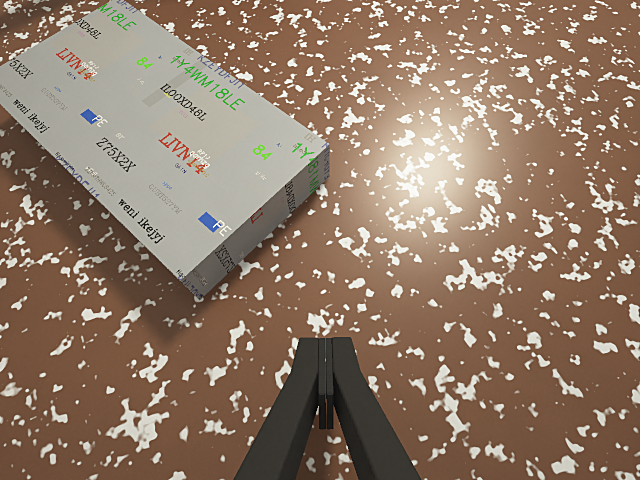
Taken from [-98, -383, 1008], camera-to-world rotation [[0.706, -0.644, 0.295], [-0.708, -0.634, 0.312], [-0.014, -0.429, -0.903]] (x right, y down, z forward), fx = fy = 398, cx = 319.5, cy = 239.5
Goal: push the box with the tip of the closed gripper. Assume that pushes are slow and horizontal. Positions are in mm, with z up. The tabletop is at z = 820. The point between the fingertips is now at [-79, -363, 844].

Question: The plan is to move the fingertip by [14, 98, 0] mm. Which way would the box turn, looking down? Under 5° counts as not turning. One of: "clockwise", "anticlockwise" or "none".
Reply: none

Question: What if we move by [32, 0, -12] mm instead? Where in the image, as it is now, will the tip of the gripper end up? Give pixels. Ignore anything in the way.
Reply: [374, 307]

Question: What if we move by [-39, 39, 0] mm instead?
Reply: [187, 354]
